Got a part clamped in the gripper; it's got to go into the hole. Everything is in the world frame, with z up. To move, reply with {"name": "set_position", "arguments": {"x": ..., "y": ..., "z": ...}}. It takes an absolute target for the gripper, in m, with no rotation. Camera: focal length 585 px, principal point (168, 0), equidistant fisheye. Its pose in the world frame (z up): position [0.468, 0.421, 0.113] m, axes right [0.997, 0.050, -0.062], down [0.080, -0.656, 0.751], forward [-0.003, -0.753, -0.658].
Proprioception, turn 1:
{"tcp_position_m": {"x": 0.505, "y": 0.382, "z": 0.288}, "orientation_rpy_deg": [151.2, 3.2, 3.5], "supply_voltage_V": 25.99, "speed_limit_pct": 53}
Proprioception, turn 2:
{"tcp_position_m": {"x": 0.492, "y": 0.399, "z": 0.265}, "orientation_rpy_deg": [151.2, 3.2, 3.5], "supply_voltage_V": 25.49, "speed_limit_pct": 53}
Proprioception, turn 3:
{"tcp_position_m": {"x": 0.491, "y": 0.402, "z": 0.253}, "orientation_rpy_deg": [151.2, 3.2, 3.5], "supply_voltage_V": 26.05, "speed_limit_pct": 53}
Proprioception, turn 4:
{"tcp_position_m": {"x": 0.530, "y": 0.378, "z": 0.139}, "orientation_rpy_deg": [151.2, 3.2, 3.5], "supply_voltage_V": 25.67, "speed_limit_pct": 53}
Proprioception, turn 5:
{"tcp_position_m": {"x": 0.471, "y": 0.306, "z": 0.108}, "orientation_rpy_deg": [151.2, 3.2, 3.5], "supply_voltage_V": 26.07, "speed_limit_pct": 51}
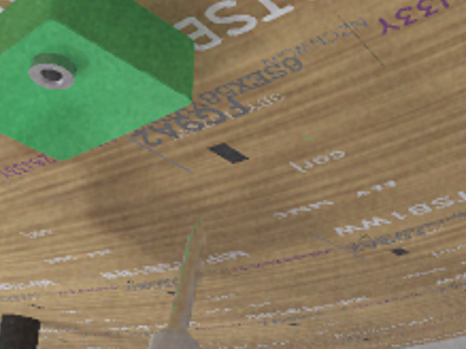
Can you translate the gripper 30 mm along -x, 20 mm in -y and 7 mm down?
{"name": "set_position", "arguments": {"x": 0.441, "y": 0.286, "z": 0.101}}
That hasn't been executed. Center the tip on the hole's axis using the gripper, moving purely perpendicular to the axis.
{"name": "set_position", "arguments": {"x": 0.429, "y": 0.292, "z": 0.108}}
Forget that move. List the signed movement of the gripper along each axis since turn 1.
{"x": -0.034, "y": -0.076, "z": -0.180}
